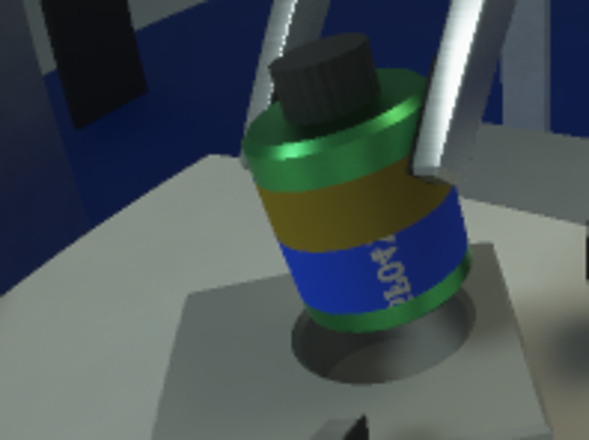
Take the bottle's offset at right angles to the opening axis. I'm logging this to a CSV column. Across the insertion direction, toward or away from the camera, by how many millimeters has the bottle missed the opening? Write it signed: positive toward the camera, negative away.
3.2
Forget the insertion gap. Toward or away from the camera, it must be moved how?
Away from the camera
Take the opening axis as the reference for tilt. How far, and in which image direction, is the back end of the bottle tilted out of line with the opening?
7.5° to the left
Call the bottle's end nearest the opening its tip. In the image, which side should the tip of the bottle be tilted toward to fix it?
Left
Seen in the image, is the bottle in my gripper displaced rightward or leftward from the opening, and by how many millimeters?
Rightward, 3.4 mm
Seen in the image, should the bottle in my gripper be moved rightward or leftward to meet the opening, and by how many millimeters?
Leftward, 3.4 mm
